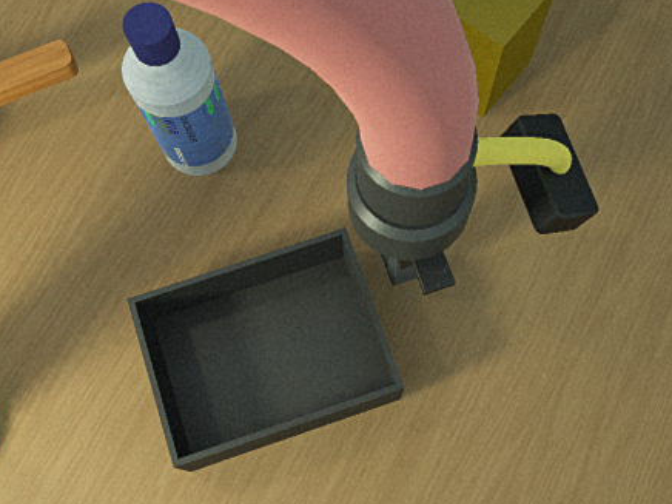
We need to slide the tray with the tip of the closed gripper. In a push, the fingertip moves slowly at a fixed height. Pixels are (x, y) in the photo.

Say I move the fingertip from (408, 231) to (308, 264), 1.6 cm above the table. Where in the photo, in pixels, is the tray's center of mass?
(269, 352)

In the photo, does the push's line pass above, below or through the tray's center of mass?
Above it

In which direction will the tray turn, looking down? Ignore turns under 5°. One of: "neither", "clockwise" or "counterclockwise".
counterclockwise
